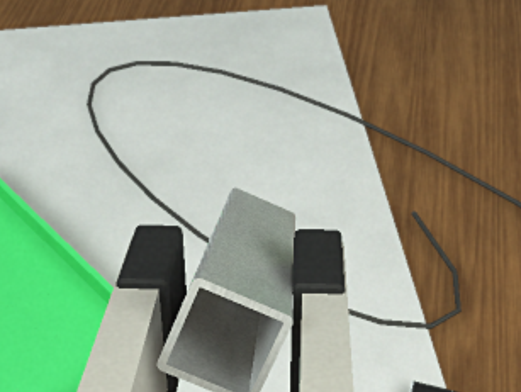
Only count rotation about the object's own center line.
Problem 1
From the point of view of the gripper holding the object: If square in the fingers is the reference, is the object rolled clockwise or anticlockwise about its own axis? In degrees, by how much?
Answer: clockwise, 23°
